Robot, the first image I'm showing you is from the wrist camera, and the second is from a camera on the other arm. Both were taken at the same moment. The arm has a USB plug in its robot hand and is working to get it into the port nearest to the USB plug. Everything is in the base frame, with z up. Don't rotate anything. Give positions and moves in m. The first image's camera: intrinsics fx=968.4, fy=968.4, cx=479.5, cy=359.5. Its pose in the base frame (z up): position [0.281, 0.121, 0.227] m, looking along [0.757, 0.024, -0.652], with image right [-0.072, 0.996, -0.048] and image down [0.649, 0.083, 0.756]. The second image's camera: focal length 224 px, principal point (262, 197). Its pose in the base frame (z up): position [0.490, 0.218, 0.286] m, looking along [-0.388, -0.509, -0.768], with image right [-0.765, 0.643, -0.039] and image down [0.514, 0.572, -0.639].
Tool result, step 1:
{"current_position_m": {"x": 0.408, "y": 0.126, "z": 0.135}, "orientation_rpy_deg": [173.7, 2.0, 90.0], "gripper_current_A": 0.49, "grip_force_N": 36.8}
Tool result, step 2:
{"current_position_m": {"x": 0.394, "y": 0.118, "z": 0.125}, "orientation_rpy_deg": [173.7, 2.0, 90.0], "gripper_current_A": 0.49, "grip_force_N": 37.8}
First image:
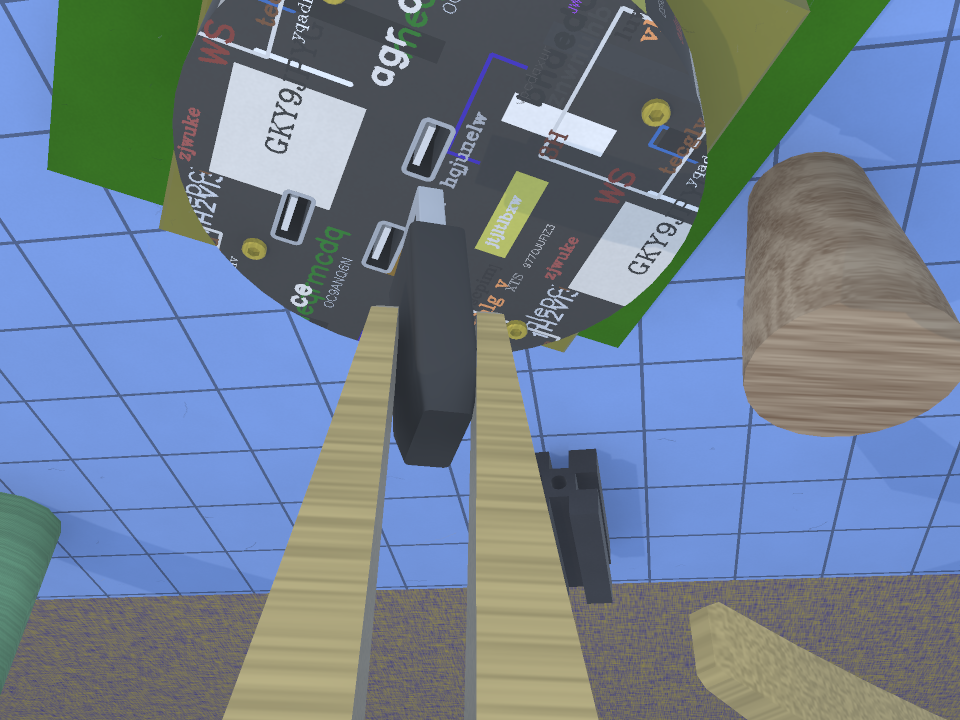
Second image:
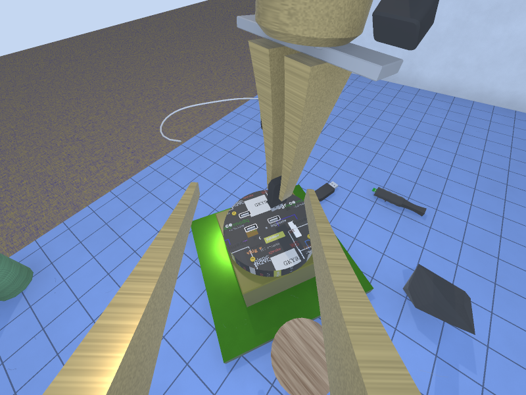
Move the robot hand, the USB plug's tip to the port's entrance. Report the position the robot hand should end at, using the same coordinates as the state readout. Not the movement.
{"x": 0.396, "y": 0.117, "z": 0.105}

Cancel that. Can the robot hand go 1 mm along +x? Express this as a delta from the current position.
{"x": 0.001, "y": 0.000, "z": 0.000}

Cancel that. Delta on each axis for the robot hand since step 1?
{"x": -0.014, "y": -0.008, "z": -0.010}
